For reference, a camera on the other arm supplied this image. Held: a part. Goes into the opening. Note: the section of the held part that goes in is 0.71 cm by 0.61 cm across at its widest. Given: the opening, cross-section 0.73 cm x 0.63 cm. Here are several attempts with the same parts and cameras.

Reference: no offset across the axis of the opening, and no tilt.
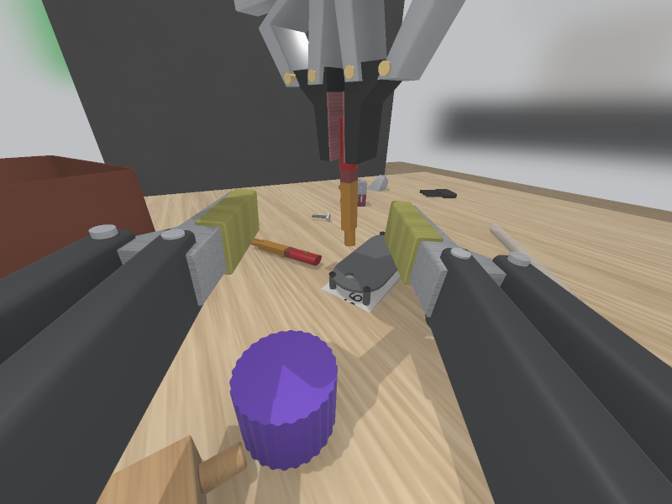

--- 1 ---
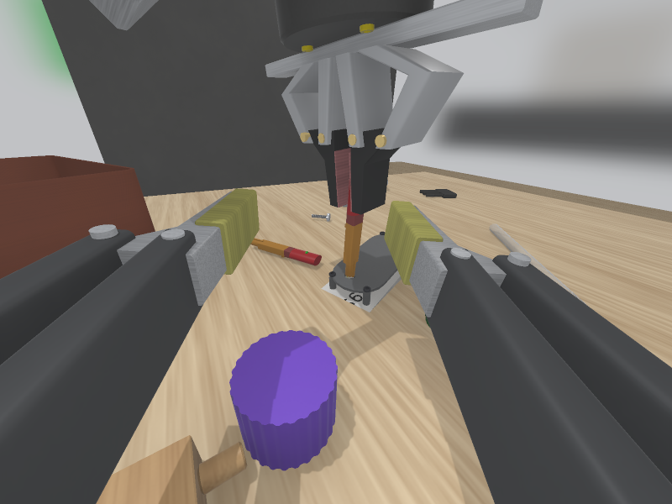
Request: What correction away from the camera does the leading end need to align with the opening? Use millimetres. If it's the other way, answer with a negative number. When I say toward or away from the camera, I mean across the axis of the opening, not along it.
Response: -0.1

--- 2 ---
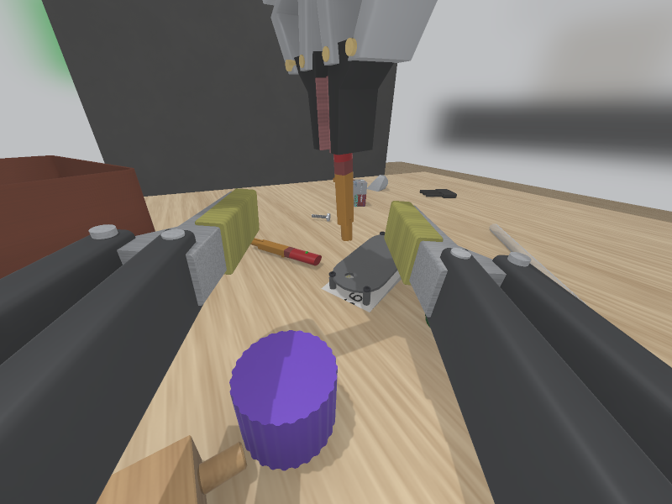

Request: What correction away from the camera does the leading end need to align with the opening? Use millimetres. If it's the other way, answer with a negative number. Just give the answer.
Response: 2.6

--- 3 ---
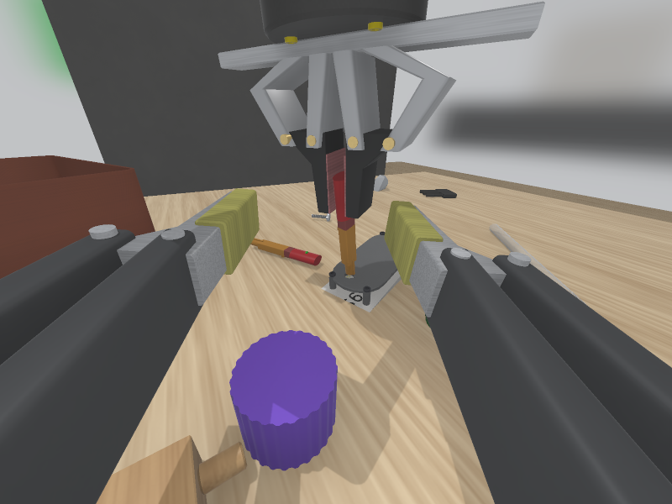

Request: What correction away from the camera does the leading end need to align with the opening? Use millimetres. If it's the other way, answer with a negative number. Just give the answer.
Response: -1.3

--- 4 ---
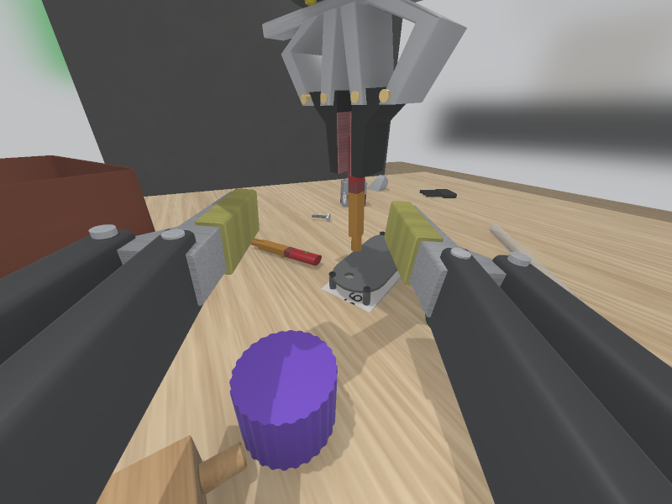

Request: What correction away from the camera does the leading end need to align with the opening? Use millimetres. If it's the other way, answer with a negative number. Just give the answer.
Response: -7.1

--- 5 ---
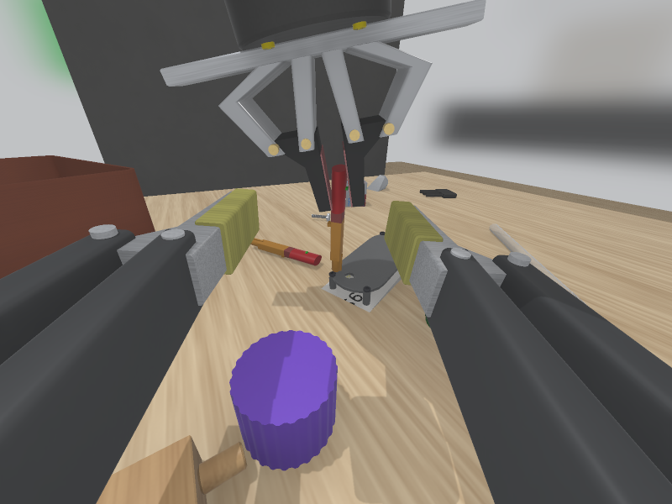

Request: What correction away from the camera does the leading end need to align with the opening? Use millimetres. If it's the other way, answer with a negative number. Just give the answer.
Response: -4.1

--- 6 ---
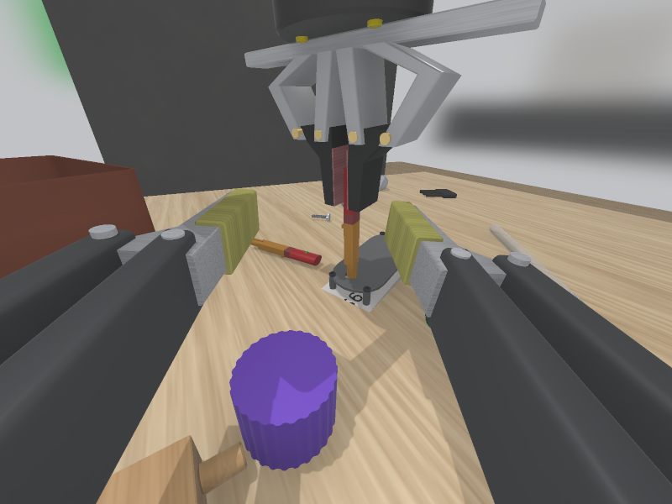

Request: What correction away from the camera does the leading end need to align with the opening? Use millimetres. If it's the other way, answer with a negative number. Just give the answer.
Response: 3.5

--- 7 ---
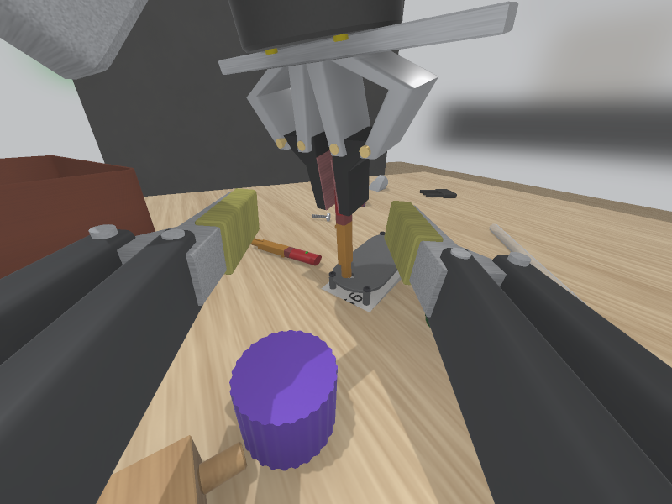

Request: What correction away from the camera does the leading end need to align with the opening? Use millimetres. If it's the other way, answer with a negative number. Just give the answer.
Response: 1.2
